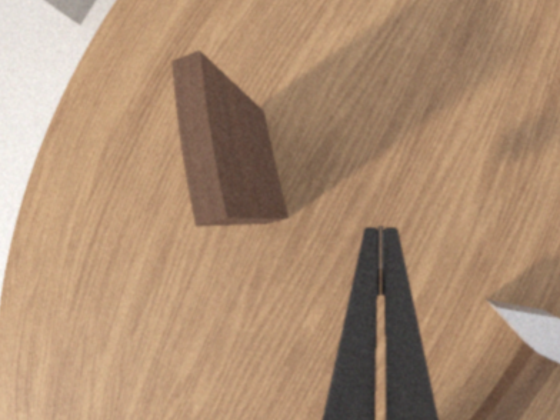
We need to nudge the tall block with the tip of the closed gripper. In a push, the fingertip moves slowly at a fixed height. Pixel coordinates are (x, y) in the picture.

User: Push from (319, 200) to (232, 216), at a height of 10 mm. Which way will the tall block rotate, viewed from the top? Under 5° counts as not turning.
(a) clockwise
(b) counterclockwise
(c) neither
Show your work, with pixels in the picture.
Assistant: In the picture, it goes mostly left.
The center of mass is at (237, 153). Projected to the push's height, it's at (259, 163).
The push's line passes below the center of mass.
Pushing left, below the center of mass, turns it clockwise.
Answer: a
